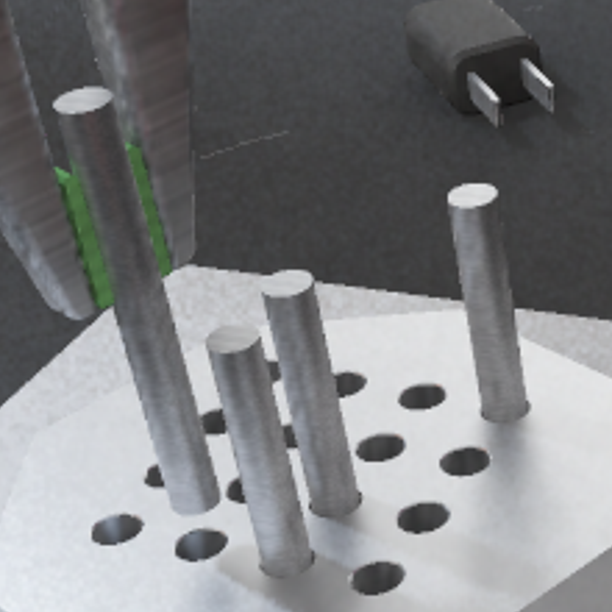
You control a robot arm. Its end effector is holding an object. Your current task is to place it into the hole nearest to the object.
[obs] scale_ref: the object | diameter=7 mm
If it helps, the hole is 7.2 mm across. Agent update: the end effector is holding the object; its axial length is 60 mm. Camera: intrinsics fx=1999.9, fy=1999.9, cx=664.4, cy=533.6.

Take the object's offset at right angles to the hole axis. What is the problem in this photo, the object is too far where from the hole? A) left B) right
B

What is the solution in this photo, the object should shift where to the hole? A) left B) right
A

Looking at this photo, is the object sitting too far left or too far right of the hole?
It's sitting too far right.
